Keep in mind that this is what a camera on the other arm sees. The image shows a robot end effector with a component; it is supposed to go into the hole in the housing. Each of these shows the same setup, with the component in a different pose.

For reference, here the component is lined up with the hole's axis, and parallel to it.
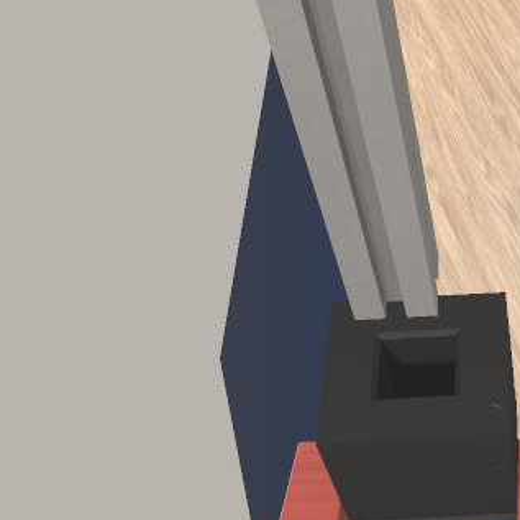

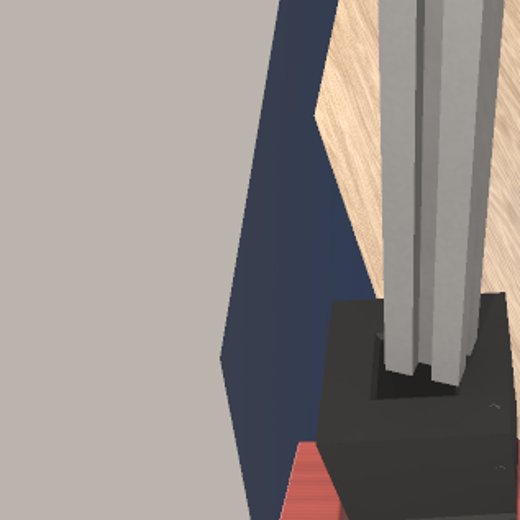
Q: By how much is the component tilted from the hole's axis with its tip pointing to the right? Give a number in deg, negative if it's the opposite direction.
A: -10
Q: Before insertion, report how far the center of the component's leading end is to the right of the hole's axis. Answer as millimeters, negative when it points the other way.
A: 2.4

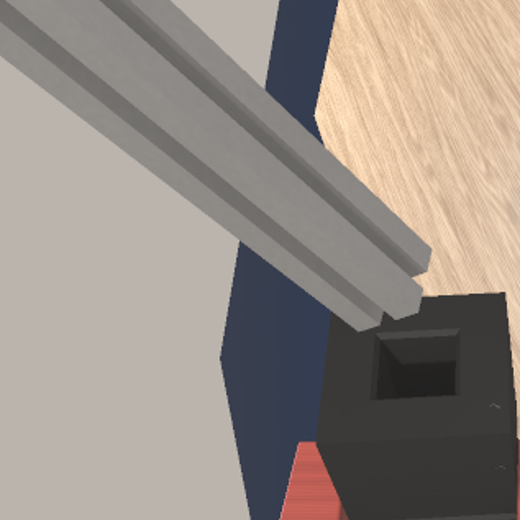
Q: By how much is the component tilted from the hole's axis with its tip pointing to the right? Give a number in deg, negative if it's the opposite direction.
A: 30
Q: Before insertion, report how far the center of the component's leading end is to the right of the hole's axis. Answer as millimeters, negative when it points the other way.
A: -0.4

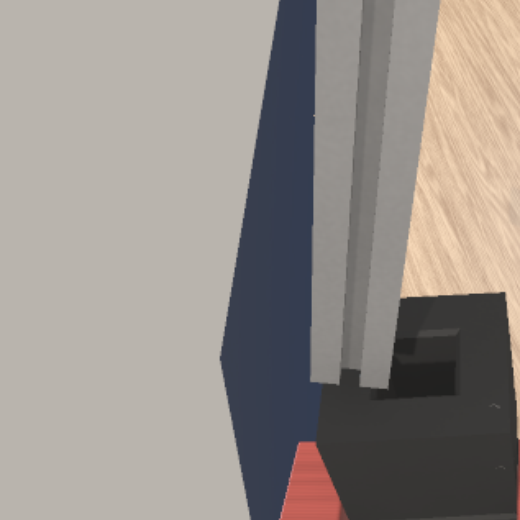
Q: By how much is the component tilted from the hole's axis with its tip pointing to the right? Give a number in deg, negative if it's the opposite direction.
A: -14
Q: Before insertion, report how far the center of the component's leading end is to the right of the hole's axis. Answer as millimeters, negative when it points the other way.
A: -8.1

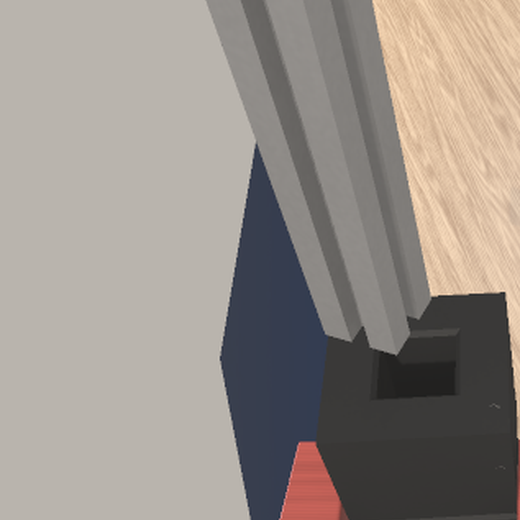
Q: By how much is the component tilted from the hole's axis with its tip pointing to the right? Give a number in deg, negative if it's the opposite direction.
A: 0
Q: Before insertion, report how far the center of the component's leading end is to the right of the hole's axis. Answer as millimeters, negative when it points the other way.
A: -3.2
